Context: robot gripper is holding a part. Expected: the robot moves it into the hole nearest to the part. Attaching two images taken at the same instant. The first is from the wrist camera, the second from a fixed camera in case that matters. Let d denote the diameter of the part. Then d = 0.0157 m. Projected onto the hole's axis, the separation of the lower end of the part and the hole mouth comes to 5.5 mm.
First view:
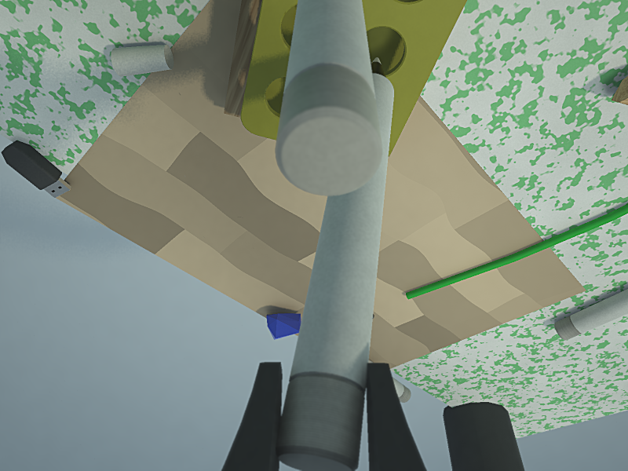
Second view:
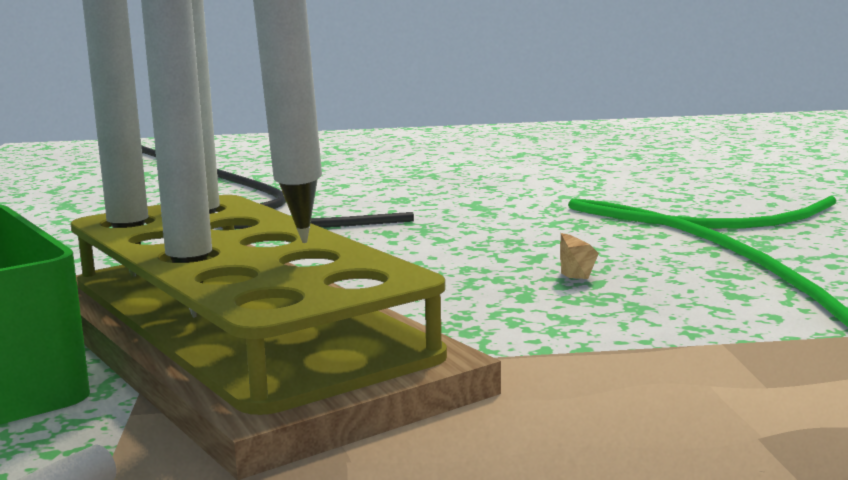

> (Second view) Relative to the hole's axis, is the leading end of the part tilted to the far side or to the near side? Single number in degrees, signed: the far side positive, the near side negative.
9

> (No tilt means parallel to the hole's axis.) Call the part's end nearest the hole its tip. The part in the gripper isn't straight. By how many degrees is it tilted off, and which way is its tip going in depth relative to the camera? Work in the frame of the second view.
9°, tip away from the camera
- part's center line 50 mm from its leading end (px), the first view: (364, 140)

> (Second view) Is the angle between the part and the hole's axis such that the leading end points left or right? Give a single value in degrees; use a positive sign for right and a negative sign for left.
2

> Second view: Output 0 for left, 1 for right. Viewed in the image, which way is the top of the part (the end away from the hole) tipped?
0
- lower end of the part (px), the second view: (304, 242)
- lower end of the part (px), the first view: (376, 59)
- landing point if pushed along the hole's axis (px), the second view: (305, 258)
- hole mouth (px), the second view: (308, 257)
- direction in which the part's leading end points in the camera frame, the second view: [0.05, 0.91, 0.42]
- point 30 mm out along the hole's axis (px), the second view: (303, 169)
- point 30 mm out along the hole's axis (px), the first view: (385, 90)
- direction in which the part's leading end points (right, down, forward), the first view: [0.17, -0.76, 0.63]
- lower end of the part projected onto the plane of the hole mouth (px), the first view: (375, 53)

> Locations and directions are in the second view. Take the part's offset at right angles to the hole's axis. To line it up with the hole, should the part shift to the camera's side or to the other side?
the other side

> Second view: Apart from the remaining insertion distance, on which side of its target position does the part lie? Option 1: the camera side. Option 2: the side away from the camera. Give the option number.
1
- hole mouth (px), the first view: (379, 53)

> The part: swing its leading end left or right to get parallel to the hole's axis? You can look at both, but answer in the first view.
left
